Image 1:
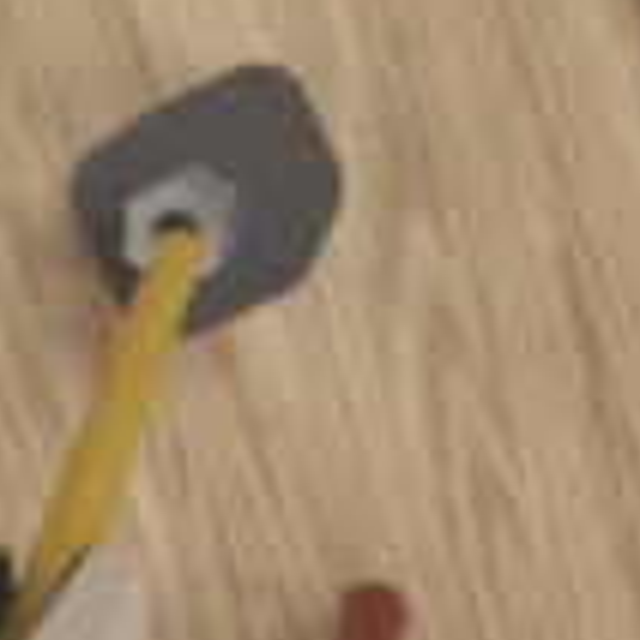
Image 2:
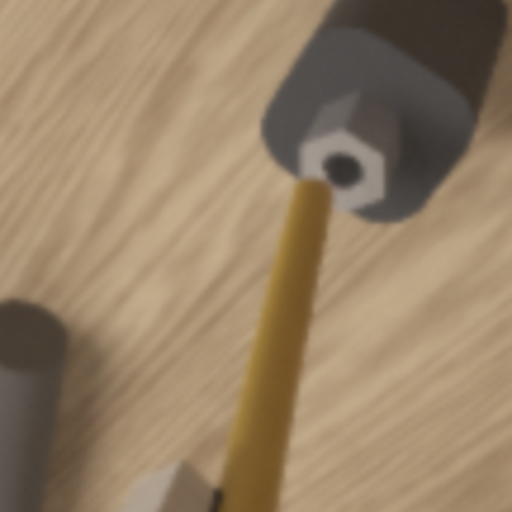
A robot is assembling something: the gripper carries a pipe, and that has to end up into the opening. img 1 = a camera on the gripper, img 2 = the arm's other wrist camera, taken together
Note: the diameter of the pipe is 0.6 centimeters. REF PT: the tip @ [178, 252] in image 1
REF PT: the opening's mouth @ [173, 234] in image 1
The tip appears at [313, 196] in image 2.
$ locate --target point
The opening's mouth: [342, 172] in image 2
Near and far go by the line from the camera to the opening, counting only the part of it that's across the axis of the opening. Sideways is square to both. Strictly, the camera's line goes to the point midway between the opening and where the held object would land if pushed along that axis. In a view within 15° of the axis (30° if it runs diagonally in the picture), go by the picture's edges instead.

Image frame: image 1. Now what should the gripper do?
Swing the pipe's tail end 12° toward the top of the picture, pivoting on its tip. Move the pipe 2.8 mm to the left. Then slide it straight in.
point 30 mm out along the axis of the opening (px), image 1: [121, 291]
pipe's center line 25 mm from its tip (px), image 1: [142, 347]
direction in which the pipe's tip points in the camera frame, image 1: [-0.03, -0.52, 0.85]
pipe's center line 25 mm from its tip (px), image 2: [293, 280]
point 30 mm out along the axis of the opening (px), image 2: [289, 288]
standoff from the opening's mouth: 10.9 mm
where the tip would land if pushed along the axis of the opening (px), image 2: [331, 158]
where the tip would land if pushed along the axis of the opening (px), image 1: [194, 233]

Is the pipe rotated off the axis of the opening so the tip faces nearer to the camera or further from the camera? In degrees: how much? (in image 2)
10° further

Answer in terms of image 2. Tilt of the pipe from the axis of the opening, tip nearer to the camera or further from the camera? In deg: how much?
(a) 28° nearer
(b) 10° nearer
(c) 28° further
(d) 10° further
d
